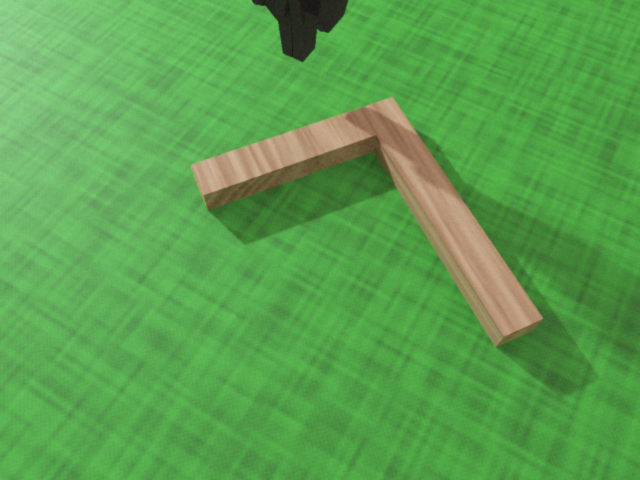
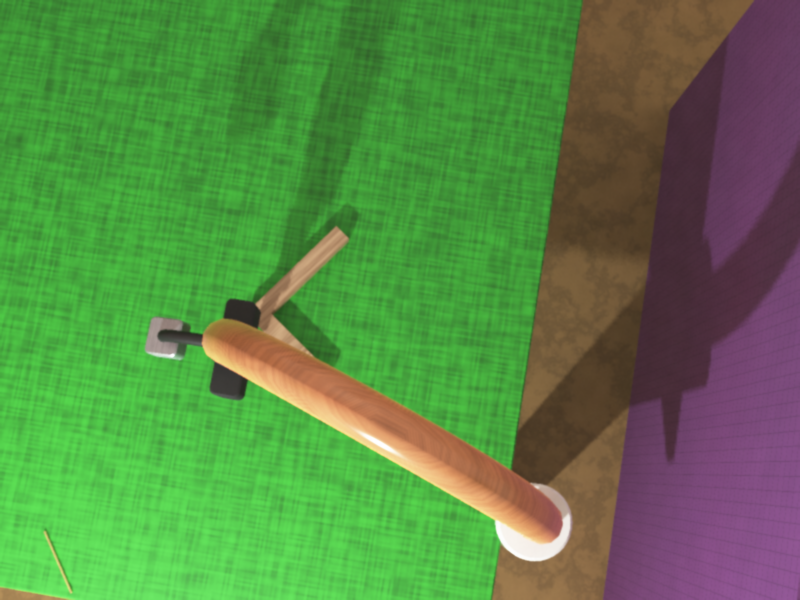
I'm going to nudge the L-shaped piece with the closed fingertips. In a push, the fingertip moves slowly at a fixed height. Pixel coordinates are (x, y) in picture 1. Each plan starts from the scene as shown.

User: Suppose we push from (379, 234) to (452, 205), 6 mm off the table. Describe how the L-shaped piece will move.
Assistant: It slides, and turns counterclockwise by about 15° (seen from above).

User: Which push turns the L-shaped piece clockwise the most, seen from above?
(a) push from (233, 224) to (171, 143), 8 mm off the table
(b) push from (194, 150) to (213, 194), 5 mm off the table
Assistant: (a)

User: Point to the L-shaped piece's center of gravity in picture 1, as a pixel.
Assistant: (375, 188)

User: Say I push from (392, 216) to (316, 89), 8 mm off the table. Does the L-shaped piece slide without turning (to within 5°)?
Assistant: Yes.

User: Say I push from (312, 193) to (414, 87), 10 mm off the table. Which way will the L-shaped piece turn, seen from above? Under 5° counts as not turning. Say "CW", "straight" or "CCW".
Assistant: CW

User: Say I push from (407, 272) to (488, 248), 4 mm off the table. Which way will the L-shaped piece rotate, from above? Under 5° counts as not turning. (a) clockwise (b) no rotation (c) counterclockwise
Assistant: c

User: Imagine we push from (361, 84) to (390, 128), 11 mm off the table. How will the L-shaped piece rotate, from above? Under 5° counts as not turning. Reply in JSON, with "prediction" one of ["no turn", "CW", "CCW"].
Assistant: {"prediction": "CW"}

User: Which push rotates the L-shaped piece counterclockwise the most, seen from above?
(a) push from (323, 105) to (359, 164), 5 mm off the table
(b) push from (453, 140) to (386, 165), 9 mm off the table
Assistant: (b)

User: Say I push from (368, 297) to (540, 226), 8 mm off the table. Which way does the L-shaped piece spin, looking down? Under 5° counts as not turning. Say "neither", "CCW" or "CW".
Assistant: CCW

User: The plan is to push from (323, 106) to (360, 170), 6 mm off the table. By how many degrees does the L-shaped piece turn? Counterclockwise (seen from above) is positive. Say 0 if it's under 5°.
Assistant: 0

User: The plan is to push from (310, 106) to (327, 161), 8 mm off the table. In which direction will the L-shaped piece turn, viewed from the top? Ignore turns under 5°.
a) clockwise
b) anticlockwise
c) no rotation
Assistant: b

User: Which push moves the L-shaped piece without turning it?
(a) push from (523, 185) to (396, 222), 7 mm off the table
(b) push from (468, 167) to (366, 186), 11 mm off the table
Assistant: (b)
